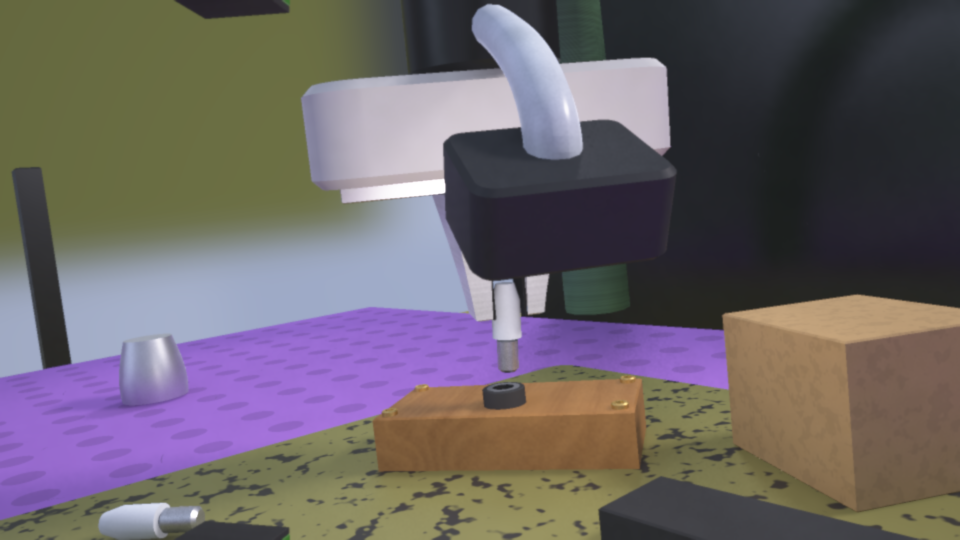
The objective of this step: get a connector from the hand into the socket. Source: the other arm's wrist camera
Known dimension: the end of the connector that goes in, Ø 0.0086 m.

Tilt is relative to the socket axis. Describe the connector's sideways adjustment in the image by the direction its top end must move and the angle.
Left, 3°
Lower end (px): x=508, y=371
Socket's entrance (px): x=503, y=387
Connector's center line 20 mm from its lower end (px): x=506, y=322
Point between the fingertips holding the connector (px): x=506, y=314
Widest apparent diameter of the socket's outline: 22 px
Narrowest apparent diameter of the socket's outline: 5 px
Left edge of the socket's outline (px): x=492, y=388
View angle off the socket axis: 76°
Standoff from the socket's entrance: 0.6 cm
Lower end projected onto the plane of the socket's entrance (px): x=510, y=386
